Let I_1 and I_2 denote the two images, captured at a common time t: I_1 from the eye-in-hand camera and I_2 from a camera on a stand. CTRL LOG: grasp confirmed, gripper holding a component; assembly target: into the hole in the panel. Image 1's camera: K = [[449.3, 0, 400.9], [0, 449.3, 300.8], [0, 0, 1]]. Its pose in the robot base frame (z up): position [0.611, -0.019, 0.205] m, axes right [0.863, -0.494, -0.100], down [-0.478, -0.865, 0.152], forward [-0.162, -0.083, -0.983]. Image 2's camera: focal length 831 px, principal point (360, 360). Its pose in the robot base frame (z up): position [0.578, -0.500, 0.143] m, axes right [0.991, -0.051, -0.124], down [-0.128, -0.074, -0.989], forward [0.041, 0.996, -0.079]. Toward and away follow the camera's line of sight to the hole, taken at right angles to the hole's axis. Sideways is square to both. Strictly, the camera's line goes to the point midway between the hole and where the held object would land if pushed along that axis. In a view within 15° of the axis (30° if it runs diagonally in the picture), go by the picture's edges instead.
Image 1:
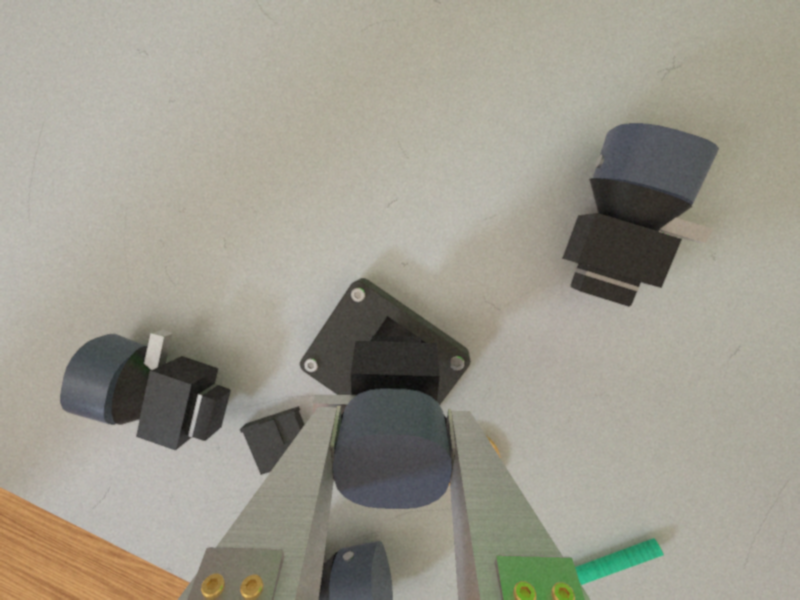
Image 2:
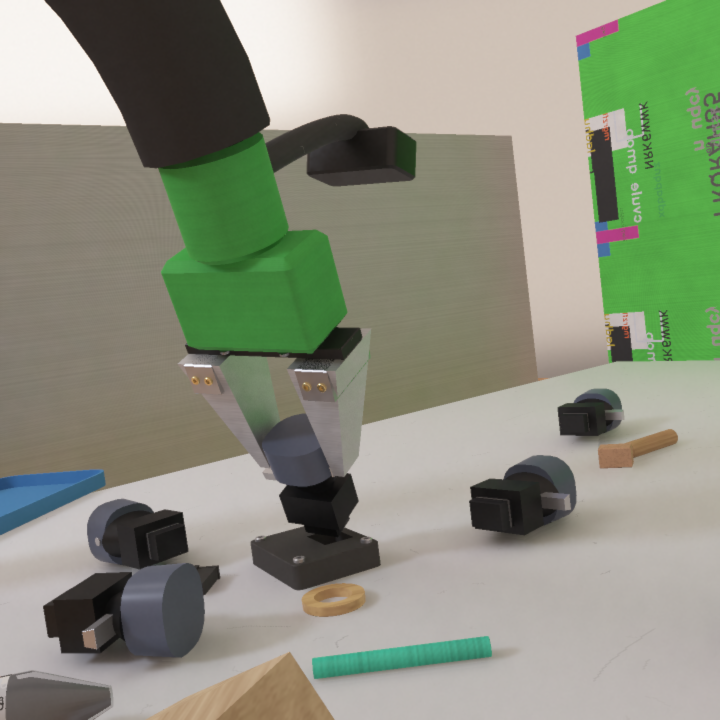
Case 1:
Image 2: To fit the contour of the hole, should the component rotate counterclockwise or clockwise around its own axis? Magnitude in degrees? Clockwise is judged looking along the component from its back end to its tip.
31 degrees clockwise
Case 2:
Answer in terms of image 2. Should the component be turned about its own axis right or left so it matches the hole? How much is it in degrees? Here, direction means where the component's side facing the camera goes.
31 degrees left
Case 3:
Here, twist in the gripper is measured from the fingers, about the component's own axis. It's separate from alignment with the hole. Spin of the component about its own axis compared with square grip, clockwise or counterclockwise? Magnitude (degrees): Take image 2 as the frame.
0 degrees
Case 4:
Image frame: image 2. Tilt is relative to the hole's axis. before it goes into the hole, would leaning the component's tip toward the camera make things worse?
no
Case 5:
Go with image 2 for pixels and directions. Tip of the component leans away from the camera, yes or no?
Yes
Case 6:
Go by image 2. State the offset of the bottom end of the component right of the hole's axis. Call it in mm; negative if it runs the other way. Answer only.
-0.1
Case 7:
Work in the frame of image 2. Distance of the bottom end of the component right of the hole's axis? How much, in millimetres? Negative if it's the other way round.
-0.1
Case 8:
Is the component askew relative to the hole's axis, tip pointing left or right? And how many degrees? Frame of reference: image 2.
8 degrees right
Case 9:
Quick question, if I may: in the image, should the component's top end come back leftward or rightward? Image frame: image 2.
It should come back 8° rightward.
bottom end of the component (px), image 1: (395, 348)
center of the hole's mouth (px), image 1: (398, 346)
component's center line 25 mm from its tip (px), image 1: (394, 390)
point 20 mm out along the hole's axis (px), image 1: (392, 359)
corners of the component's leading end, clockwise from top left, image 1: (373, 335), (419, 336), (417, 361), (373, 360)
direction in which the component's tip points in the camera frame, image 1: [0.01, -0.54, 0.84]
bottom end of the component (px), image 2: (328, 526)
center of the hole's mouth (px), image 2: (329, 536)
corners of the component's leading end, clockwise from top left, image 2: (318, 515), (349, 520), (338, 537), (307, 532)
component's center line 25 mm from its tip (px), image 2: (317, 490)
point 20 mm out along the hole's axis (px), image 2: (325, 501)
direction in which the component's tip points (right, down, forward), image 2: [0.22, 0.85, 0.47]
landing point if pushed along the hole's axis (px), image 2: (329, 536)
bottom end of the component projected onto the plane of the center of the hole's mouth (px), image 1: (397, 345)
